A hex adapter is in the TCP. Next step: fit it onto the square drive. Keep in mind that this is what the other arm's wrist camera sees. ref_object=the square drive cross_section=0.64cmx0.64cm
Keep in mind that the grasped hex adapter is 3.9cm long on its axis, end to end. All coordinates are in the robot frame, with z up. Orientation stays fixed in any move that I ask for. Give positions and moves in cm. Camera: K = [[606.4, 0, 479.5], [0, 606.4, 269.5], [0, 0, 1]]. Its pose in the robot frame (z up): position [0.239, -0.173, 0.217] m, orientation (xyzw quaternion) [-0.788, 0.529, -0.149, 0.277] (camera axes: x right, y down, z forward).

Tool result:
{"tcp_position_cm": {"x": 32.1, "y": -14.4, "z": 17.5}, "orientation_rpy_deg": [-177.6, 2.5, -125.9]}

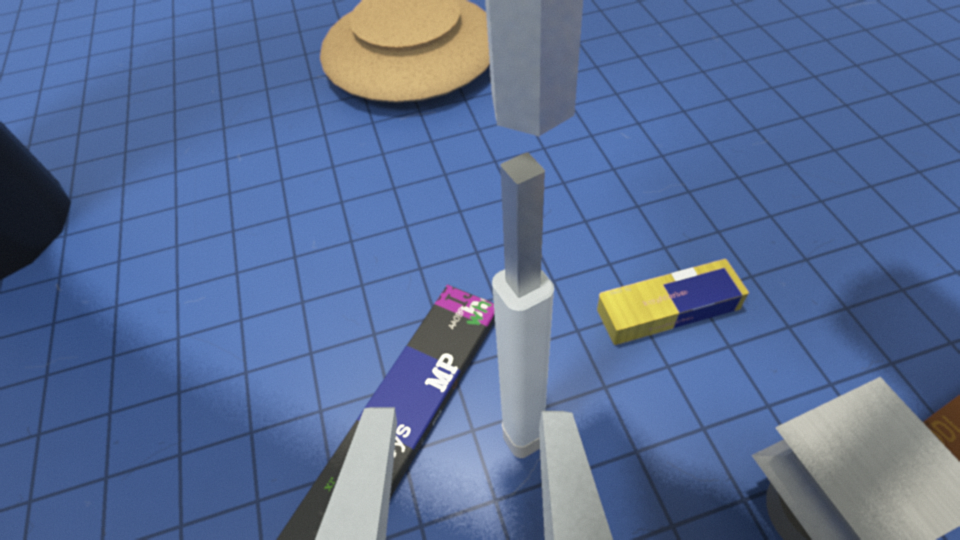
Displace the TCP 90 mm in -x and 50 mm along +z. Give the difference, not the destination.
{"x": -9.0, "y": 0.0, "z": 5.0}
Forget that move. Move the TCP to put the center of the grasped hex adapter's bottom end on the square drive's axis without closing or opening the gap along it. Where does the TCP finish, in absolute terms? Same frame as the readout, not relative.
{"x": 31.7, "y": -14.4, "z": 17.5}
